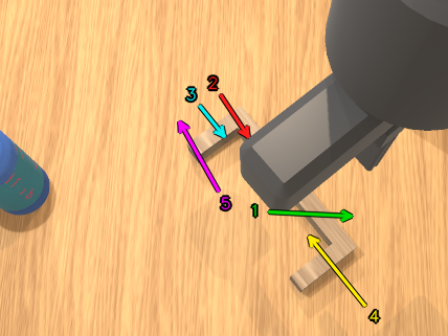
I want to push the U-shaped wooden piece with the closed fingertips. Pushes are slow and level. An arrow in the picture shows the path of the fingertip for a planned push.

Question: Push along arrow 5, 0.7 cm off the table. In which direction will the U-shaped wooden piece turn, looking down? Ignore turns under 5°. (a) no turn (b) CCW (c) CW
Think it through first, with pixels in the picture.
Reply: The push goes from (218, 190) to (180, 122).
In the picture, it goes mostly up.
The center of mass is at (280, 189).
The push's line passes left of the center of mass.
Pushing up, left of the center of mass, turns it clockwise.
Answer: c
